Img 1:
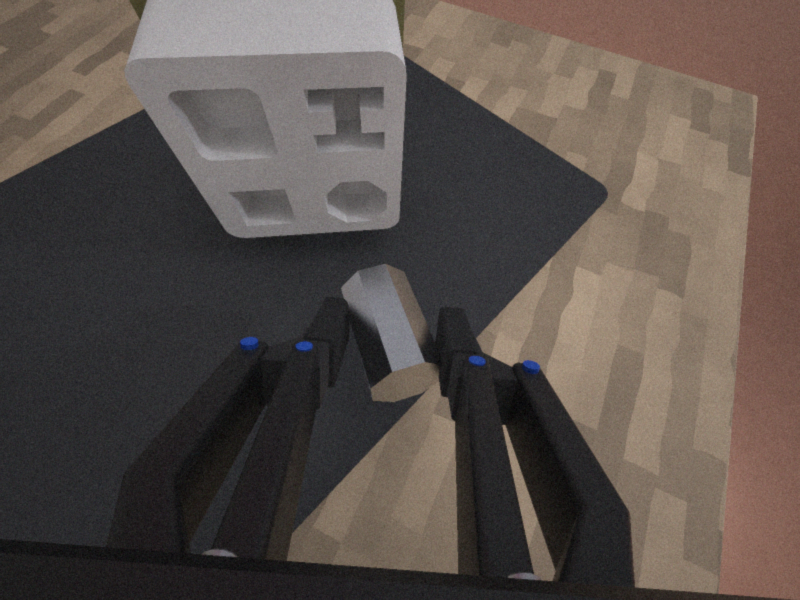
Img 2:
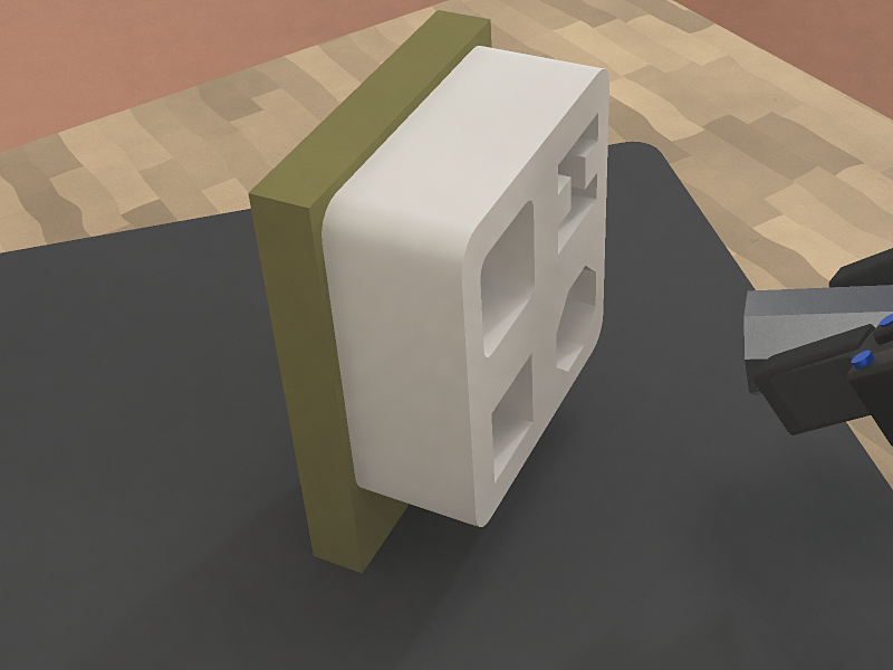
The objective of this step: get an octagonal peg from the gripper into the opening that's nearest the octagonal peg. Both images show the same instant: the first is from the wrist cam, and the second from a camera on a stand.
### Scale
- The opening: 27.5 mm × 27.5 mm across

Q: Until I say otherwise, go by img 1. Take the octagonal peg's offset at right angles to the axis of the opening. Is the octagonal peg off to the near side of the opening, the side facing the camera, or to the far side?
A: near
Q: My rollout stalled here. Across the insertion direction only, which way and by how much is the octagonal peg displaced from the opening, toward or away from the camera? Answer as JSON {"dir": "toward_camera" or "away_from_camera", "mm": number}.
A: {"dir": "toward_camera", "mm": 2.8}
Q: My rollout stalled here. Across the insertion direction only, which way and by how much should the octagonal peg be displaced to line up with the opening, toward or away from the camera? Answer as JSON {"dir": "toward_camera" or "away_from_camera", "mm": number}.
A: {"dir": "away_from_camera", "mm": 2.8}
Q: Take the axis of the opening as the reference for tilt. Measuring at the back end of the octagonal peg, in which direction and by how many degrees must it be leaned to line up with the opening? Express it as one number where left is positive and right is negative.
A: +12°
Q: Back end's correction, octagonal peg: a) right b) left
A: b
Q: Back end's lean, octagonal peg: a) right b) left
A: a
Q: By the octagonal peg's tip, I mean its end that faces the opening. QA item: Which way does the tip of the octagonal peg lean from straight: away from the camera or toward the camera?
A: The tip leans 11° away from the camera.
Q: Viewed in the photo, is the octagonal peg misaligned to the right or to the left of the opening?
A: Right
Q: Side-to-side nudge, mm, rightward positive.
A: -4.6 mm
